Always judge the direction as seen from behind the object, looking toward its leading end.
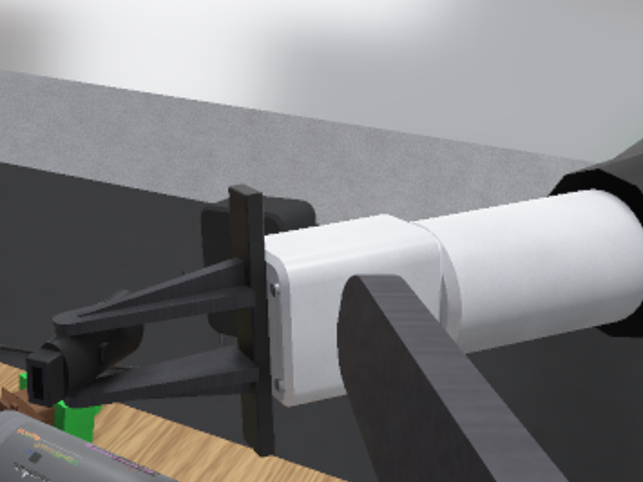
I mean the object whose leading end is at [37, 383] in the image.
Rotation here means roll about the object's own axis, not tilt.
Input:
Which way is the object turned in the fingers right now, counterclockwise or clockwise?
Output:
counterclockwise
